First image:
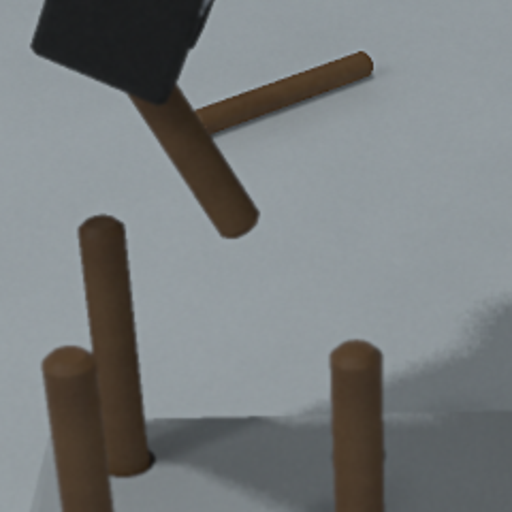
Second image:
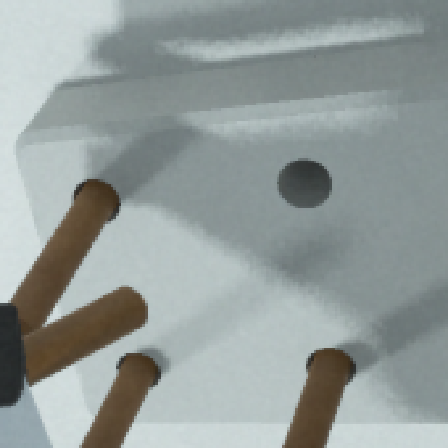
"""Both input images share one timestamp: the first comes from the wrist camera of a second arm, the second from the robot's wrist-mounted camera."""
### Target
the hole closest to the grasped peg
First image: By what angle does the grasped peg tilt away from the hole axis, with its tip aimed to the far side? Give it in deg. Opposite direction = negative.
-9
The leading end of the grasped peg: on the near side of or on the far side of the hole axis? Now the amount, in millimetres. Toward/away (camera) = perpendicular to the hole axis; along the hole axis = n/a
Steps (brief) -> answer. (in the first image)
The first image: tip at [244, 230], hole at [358, 455]
The second image: tip at [136, 304], hole at [304, 184]
Let g be the gap along the axis, d the offset away from the first image's camera, and s the offset to the right in the first image
s ≈ -13.3 mm
In the first image it looks 27.9 mm out along the axis: 0.82 g + 0.58 d + 0.02 s = 27.9
In the second image it looks 19.8 mm out along the axis: 0.5 g - 0.75 d - 0.43 s = 19.8
Solving: g = 32.4 mm, d = 2.8 mm
Answer: 2.8 mm to the far side
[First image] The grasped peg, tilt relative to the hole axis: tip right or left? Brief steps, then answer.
Tip at [244, 230]
10 mm back along its center line: [199, 162]
If it were straight, that would be at [239, 155]
The difference has a component of 40.8 px left
At about 8.43 px/mm, that's 40.8 / 8.43 = 4.8 mm
Its rear end leans asin(4.8 / 10) = 29° that way, so its tip points right
Answer: right
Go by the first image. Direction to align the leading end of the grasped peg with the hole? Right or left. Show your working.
Tip at [244, 230], hole at [358, 455]
Gap along the axis ≈ 32.4 mm
Pushed straight in, it lands at [257, 447]
Its miss has a component of 100.7 px left
Scale that way ≈ 7.6 px/mm
Offset = 100.7 / 7.6 = 13.3 mm
Answer: right
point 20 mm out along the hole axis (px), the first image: [355, 325]
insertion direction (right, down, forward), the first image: [-0.02, 0.84, 0.54]
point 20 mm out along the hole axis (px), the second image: [270, 262]
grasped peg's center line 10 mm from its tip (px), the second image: [75, 336]
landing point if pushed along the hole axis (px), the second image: [205, 176]
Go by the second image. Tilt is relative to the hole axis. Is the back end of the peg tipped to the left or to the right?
left
